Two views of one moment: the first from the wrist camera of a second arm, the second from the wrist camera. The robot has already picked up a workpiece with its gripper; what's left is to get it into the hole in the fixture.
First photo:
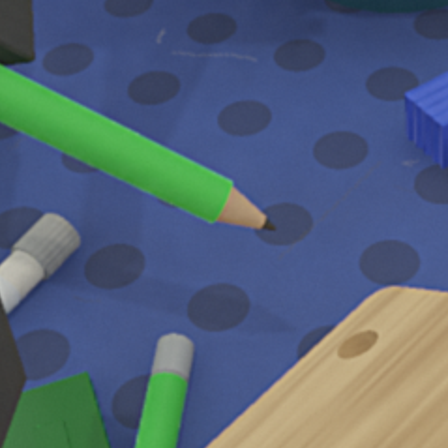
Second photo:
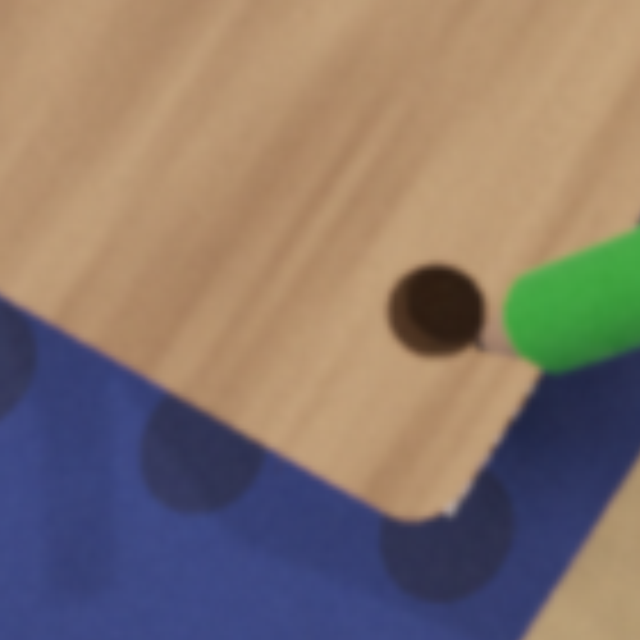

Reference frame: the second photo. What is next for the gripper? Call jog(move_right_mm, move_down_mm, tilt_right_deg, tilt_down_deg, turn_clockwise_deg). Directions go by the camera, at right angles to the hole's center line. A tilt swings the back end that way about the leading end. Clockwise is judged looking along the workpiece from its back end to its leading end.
jog(-4.0, -1.8, -31, 13, 0)
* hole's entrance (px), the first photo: (357, 344)
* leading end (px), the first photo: (275, 229)
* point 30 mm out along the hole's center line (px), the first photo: (280, 204)
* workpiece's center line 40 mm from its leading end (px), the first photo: (49, 117)
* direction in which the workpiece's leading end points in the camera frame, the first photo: [0.84, 0.38, 0.39]
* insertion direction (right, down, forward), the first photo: [0.41, 0.76, 0.50]
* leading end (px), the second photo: (478, 346)
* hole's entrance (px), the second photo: (437, 311)
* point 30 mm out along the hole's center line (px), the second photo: (419, 325)
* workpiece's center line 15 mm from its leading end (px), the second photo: (586, 306)
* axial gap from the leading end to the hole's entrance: 25 mm
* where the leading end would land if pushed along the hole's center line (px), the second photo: (486, 331)
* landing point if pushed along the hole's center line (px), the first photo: (340, 343)
